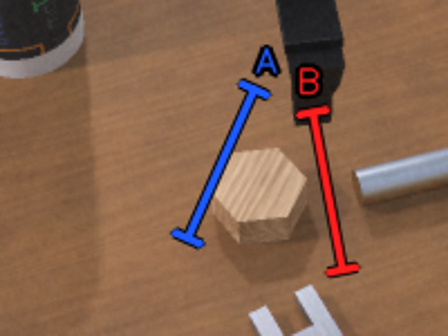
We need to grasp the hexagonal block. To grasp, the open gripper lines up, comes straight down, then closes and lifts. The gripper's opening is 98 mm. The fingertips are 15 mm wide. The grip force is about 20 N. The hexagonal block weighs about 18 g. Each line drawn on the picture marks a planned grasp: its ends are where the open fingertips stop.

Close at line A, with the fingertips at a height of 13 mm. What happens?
A finger catches its edge, and pushes it aside.
